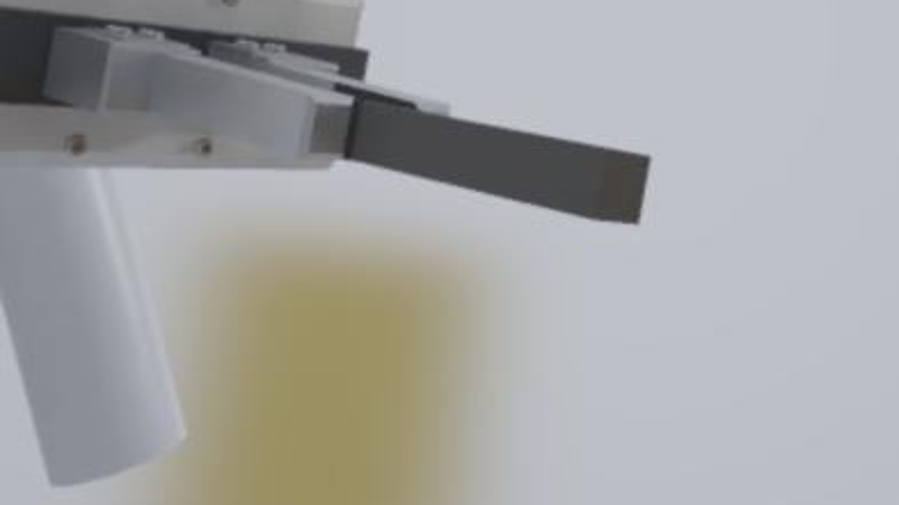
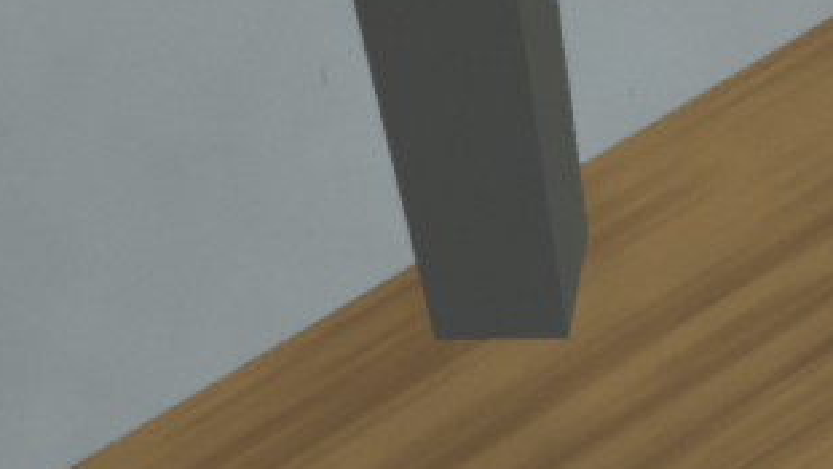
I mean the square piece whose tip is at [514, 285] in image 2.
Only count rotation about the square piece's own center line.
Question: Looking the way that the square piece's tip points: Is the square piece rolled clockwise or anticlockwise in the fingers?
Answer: Anticlockwise
